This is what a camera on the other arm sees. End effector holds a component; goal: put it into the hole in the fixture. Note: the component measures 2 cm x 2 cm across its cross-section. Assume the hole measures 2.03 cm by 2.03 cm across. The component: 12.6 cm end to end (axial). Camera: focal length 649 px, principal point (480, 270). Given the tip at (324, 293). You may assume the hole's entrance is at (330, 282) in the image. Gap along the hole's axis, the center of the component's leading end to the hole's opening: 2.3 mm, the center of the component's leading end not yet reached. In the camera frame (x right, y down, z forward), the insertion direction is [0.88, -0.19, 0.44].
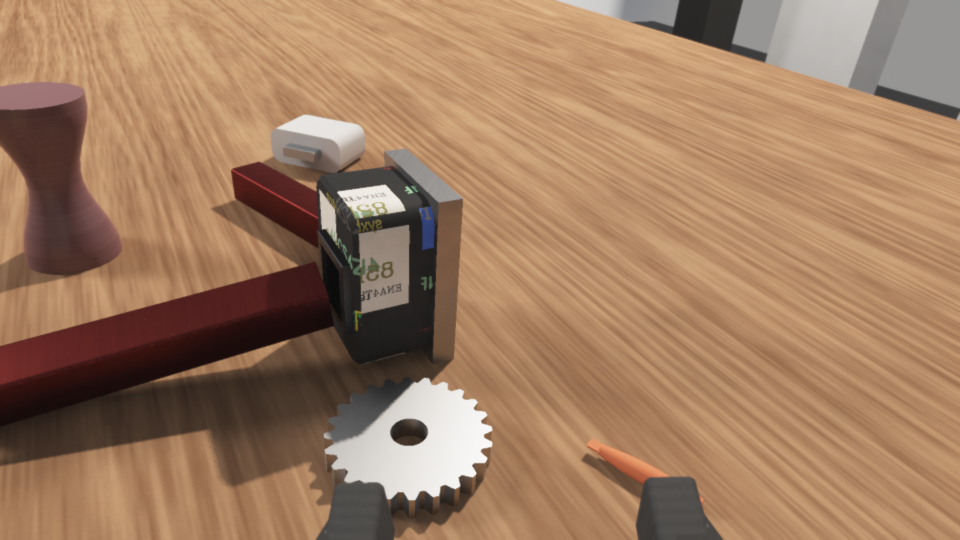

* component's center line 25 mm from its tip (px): (261, 311)
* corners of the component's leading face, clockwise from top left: (314, 259), (327, 293), (334, 327), (322, 293)
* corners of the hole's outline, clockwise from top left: (321, 247), (337, 272), (340, 316), (324, 290)
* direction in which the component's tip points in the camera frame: [0.91, -0.27, 0.30]
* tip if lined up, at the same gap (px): (325, 283)
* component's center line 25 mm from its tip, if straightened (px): (260, 307)
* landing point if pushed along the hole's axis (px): (330, 292)
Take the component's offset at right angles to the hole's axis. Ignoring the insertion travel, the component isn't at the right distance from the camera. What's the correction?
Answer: Bring it closer to the camera.
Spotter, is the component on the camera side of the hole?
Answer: No
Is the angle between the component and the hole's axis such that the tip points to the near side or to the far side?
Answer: near side
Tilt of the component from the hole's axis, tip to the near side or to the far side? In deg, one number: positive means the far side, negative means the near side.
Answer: -8
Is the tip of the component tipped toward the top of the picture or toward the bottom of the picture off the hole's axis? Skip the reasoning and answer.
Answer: up
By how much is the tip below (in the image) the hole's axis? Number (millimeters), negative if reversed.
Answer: 4.1
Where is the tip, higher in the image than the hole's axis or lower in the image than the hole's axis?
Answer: lower
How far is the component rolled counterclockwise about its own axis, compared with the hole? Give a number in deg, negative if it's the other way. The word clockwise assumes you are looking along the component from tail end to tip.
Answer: -12
